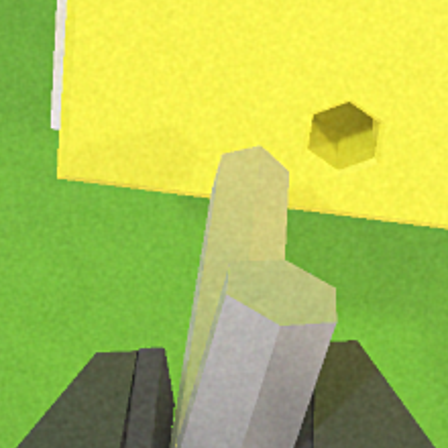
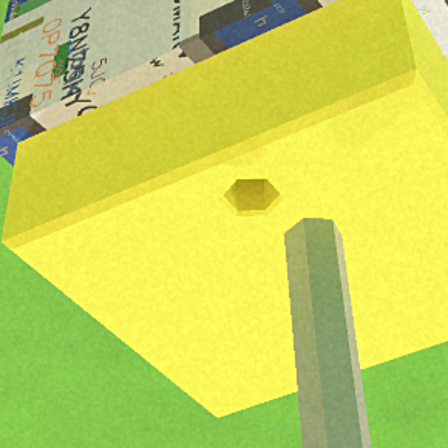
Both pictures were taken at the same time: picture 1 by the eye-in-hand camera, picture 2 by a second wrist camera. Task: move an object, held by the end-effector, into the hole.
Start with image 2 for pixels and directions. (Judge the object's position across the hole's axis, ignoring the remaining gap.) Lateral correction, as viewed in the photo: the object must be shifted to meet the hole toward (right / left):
Left
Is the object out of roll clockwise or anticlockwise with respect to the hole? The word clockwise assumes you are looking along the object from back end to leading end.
clockwise
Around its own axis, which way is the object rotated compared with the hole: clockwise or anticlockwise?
clockwise
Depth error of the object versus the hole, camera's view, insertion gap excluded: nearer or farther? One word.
nearer
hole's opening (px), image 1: (343, 138)
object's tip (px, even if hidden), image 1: (250, 178)
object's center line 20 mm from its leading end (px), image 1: (239, 279)
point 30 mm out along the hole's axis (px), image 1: (344, 292)
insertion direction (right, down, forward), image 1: [0.09, -0.47, 0.88]
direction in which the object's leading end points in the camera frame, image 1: [0.09, -0.44, 0.89]
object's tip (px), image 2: (312, 231)
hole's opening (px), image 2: (251, 197)
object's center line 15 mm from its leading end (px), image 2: (323, 330)
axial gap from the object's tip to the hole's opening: 10 mm
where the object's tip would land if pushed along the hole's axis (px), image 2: (306, 172)
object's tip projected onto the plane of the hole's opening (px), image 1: (256, 132)
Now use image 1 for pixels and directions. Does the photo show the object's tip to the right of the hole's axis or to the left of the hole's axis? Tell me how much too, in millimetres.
left, 9 mm
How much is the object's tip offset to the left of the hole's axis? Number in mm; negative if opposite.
9
